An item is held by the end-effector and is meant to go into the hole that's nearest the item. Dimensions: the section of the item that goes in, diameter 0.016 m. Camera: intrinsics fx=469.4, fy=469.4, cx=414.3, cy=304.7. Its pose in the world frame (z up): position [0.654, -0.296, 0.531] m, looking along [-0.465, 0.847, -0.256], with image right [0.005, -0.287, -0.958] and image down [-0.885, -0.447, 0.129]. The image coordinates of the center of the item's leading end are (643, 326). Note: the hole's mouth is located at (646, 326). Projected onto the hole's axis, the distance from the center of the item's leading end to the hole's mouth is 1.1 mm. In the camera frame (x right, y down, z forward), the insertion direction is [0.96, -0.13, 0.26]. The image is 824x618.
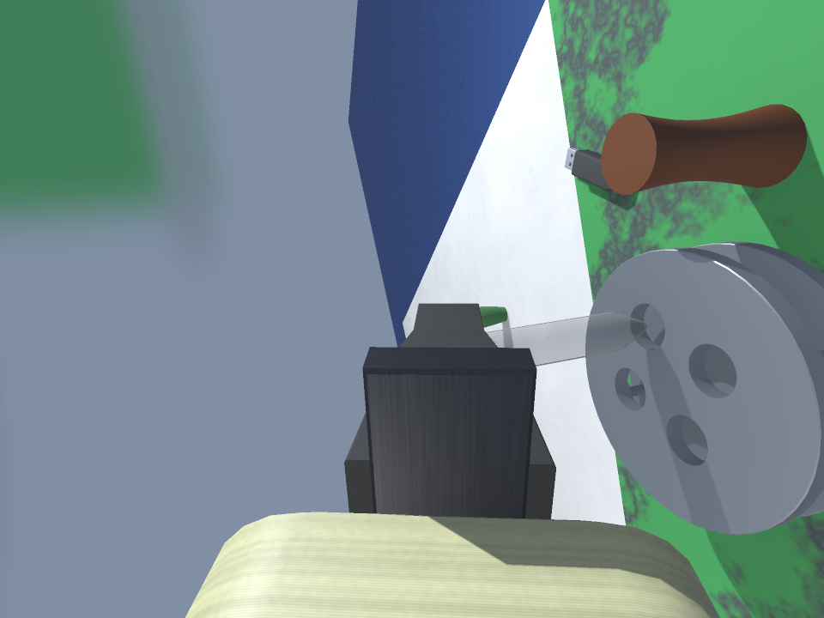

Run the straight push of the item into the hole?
Yes. It's lined up and straight, so guide it straight in.

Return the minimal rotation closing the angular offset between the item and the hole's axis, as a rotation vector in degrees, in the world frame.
[0, 0, 0]

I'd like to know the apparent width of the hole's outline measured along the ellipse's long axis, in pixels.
48 px

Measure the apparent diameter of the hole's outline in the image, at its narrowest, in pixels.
34 px

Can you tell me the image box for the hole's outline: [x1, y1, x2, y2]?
[630, 303, 665, 349]

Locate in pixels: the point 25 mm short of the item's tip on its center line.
(591, 335)

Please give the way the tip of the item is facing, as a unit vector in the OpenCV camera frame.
[0.96, -0.13, 0.26]

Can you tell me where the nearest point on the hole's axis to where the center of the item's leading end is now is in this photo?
(644, 326)

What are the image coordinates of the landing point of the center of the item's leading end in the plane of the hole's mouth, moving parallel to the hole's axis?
(645, 326)
